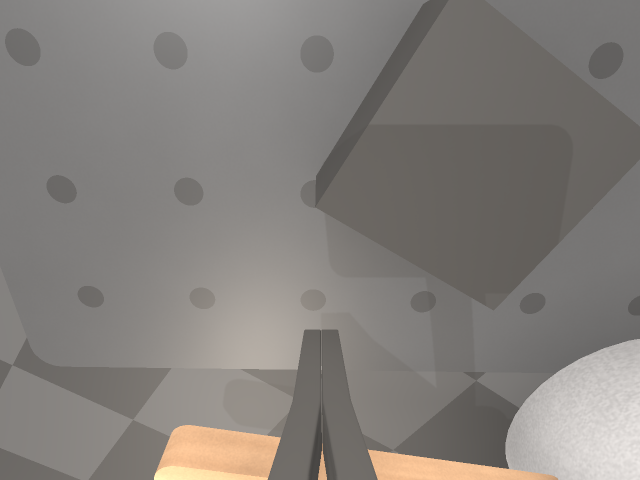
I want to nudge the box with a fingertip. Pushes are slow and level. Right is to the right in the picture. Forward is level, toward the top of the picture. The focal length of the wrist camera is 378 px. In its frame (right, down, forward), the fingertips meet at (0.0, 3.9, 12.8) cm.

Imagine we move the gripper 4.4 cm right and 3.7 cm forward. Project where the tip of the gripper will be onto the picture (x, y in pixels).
(469, 255)

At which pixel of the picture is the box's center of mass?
(459, 161)

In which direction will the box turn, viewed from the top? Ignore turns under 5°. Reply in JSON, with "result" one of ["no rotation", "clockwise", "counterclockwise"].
{"result": "counterclockwise"}
